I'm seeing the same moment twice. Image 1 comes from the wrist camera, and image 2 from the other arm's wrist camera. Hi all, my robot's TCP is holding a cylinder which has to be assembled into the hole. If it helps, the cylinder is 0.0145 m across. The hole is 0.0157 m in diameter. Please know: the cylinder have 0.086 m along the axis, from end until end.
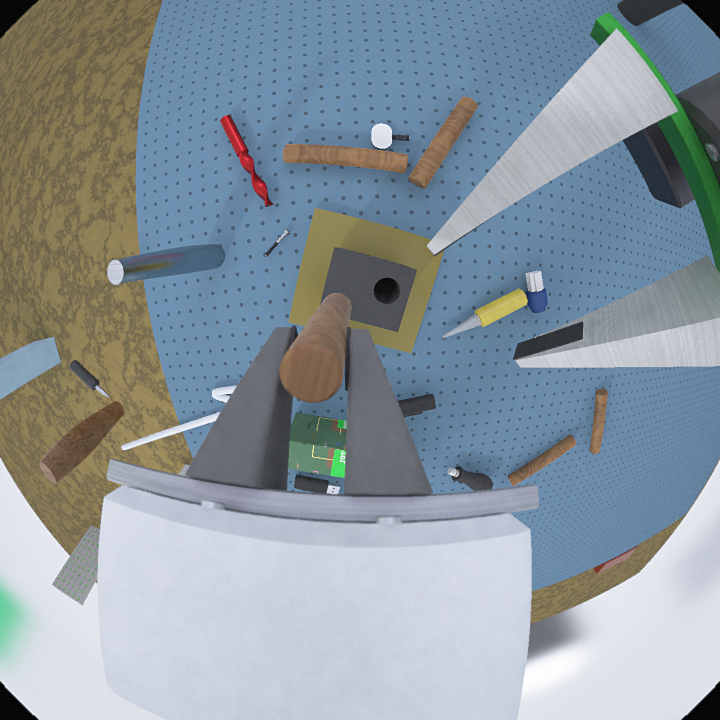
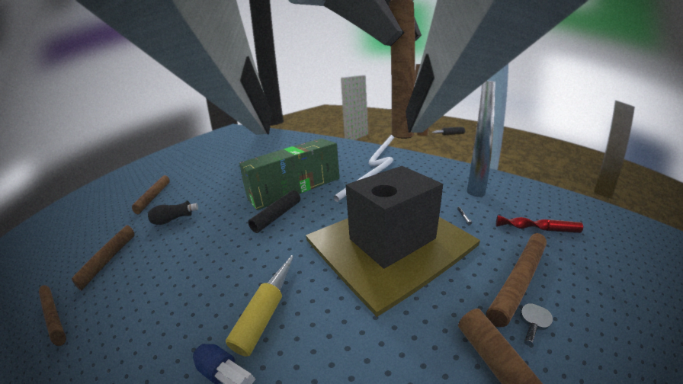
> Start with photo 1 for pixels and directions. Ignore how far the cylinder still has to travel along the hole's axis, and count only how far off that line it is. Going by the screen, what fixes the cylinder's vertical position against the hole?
Bring it higher
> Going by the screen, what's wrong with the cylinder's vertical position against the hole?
It's low
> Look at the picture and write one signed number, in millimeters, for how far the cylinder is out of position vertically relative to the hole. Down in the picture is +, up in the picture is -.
+4 mm
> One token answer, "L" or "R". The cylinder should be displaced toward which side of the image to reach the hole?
R
